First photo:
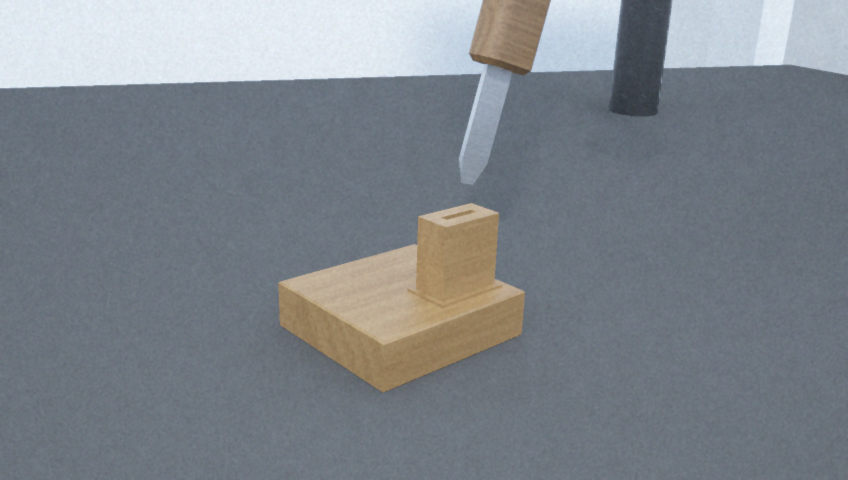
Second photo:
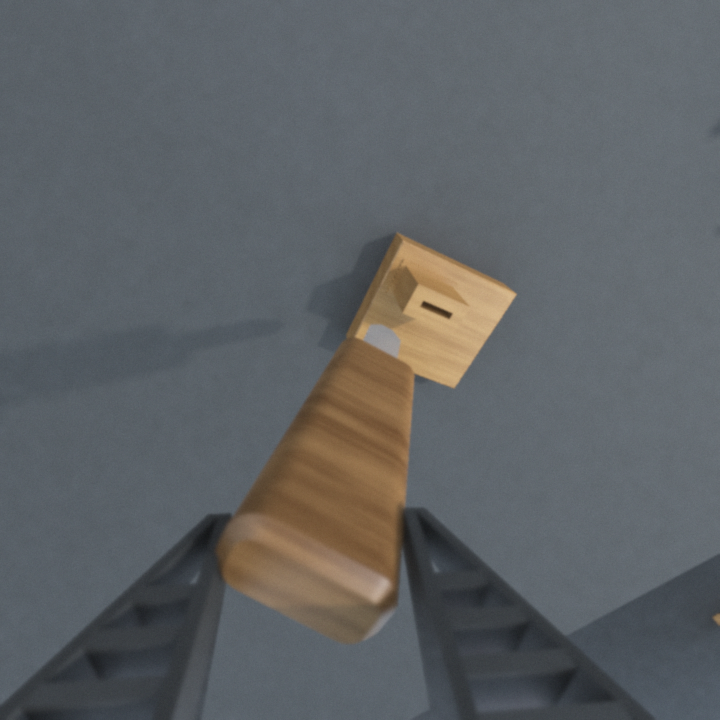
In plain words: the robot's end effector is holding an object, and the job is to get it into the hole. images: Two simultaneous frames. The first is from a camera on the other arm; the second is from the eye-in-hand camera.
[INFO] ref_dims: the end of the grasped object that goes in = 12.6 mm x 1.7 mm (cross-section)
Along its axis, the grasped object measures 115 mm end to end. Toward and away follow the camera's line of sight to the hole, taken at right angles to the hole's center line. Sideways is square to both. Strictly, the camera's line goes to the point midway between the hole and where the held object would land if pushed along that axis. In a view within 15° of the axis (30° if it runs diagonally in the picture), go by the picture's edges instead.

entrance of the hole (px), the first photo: [459, 214]
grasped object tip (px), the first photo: [467, 183]
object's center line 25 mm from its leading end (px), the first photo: [486, 113]
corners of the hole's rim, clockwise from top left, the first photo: [440, 217], [471, 209], [477, 211], [446, 219]
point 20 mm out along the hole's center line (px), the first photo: [462, 154]
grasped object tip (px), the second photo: [386, 328]
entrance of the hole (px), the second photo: [436, 310]
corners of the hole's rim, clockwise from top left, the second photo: [423, 300], [453, 313], [449, 319], [419, 306]
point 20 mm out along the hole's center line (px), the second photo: [450, 331]
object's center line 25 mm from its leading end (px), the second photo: [379, 349]
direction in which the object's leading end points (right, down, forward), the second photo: [0.16, -0.34, 0.93]
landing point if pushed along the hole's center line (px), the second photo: [385, 323]
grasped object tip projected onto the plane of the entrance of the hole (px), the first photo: [466, 196]
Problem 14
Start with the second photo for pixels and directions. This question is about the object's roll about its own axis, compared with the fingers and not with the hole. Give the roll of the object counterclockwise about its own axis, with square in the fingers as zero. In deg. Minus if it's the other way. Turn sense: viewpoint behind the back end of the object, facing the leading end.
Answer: -24
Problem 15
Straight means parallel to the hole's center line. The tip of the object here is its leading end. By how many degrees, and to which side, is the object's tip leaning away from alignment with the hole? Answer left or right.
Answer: 8 degrees, right
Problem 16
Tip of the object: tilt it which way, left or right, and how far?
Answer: 8° to the left
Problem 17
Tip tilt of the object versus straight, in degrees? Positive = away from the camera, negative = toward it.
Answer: +14°
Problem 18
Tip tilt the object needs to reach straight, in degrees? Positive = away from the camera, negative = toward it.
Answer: -14°
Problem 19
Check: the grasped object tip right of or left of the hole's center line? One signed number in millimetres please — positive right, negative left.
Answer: -20.4
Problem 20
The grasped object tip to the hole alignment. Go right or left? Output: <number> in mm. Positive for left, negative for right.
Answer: -20.4
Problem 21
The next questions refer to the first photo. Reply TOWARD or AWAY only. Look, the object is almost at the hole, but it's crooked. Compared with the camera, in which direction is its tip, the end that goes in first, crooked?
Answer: TOWARD
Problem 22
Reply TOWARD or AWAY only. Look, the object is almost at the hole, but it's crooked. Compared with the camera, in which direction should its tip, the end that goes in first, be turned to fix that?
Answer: AWAY
